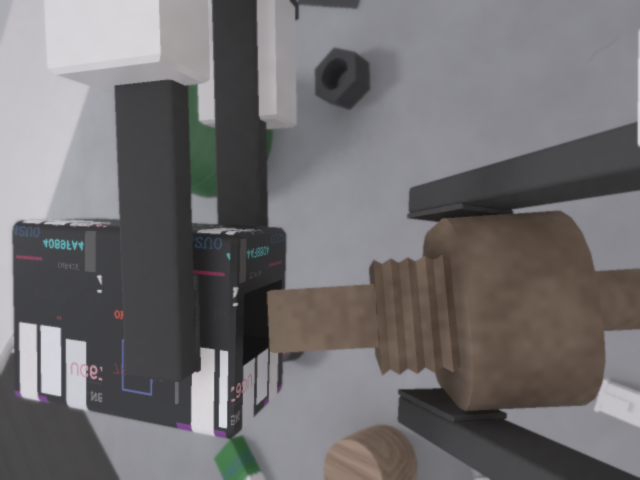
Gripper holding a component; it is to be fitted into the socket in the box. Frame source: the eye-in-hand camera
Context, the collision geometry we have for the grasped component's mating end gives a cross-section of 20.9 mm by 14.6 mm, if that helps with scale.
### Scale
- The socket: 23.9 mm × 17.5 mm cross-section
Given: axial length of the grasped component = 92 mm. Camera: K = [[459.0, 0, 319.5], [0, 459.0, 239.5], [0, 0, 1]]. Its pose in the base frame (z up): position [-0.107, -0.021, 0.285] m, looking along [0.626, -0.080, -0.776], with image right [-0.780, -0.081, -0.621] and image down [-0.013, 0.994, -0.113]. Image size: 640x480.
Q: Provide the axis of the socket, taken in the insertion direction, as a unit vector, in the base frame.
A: [0.93, 0.00, 0.38]

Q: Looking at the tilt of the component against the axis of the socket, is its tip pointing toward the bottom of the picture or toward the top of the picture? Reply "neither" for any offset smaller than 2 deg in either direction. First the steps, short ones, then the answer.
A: Tip at (275, 319)
50 mm back along its center line: (472, 308)
If it were straight, that would be at (479, 342)
The difference has a component of 35.0 px toward the top of the picture
At about 4.23 px/mm, that's 35.0 / 4.23 = 8.3 mm
Its back end leans asin(8.3 / 50) = 10° that way, so its tip points toward the bottom of the picture
Answer: down

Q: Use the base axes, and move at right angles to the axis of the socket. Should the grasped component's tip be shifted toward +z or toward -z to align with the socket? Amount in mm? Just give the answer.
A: 0.0 mm

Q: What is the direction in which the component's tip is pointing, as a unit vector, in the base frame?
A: [0.82, 0.14, 0.56]

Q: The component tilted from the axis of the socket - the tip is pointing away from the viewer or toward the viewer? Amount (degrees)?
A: toward, 11 deg

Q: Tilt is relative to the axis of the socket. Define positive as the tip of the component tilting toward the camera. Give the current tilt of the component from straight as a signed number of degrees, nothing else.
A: 11

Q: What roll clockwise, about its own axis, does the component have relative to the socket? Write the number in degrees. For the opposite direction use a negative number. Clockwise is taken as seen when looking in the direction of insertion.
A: +10

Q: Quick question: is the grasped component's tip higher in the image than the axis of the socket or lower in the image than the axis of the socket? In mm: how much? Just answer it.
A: higher, 0.2 mm

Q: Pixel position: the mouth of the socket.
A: (264, 319)

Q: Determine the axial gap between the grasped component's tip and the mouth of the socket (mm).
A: 3.3 mm

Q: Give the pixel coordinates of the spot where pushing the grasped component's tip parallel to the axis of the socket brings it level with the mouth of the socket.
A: (264, 318)

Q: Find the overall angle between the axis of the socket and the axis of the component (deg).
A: 15 deg
